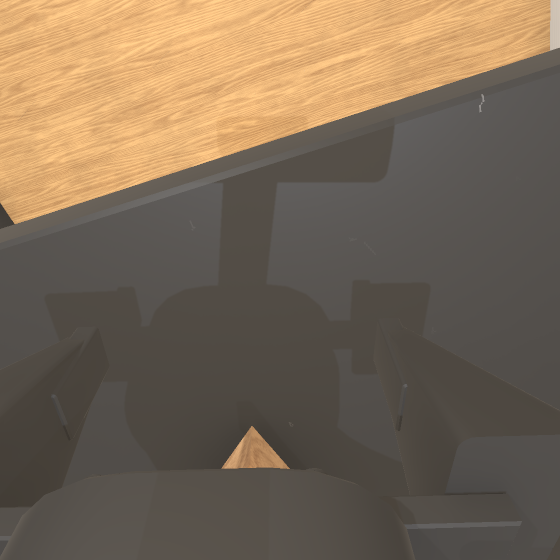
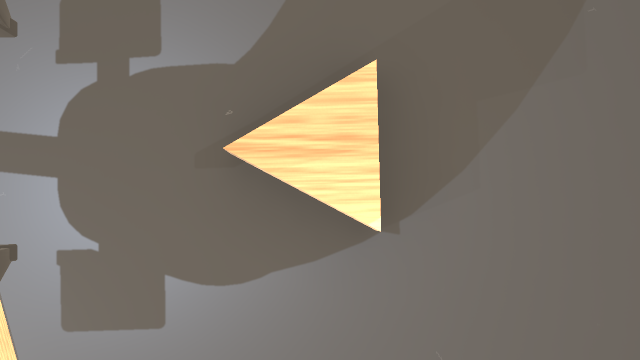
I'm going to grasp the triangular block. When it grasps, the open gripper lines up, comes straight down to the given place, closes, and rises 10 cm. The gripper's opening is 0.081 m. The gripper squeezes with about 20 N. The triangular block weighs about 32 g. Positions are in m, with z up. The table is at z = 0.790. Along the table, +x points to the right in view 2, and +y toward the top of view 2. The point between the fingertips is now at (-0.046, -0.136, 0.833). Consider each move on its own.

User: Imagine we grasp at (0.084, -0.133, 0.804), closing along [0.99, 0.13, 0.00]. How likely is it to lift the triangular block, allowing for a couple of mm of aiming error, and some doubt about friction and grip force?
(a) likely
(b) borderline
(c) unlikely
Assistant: c

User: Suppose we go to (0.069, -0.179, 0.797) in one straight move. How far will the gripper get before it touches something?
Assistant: About 0.101 m
